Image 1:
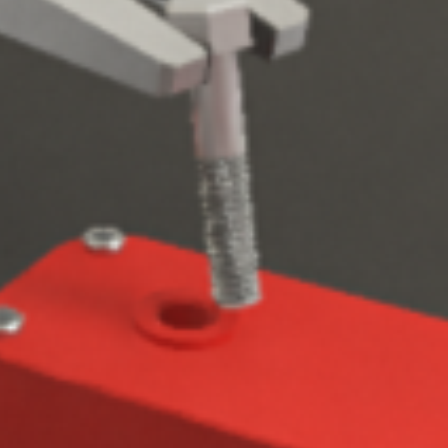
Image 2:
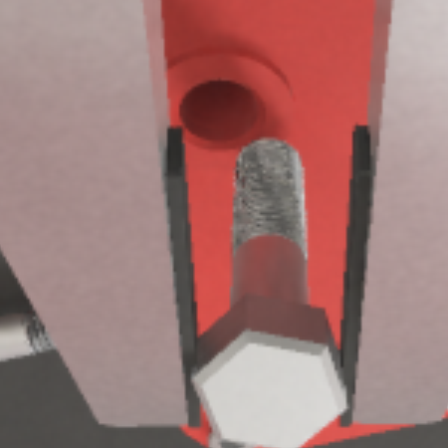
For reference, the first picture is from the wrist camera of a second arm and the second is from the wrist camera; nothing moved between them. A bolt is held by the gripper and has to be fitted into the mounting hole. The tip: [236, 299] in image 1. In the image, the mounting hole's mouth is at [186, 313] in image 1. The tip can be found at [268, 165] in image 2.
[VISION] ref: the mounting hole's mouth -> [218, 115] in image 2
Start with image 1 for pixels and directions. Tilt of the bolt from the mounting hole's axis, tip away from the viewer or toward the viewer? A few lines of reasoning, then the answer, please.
If it were straight, the bolt would be seen about 61° from end-on
It's seen about 68° from end-on
Its tail end leans 68 - 61 = 7° away from the viewer, so its tip points toward the viewer
Answer: toward
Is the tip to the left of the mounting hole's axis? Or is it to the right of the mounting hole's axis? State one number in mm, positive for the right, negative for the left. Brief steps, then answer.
Tip at [236, 299], mounting hole at [186, 313]
Gap along the axis ≈ 2.2 mm
Pushed straight in, it lands at [235, 315]
Its miss has a component of 49.5 px to the right
Scale that way ≈ 8.16 px/mm
Offset = 49.5 / 8.16 = 6.1 mm
Answer: 6.1
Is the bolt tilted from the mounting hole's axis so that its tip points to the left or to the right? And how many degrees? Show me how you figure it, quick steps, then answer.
Tip at [236, 299]
30 mm back along its center line: [212, 63]
If it were straight, that would be at [249, 72]
The difference has a component of 38.1 px to the left
At about 8.59 px/mm, that's 38.1 / 8.59 = 4.4 mm
Its tail end leans asin(4.4 / 30) = 8° that way, so its tip points to the right
Answer: right, 8°
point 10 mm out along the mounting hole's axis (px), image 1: [189, 241]
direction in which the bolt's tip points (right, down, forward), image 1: [0.07, 0.96, 0.26]
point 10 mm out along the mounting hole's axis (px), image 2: [218, 179]
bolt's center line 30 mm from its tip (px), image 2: [269, 337]
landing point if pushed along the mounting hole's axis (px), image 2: [268, 152]
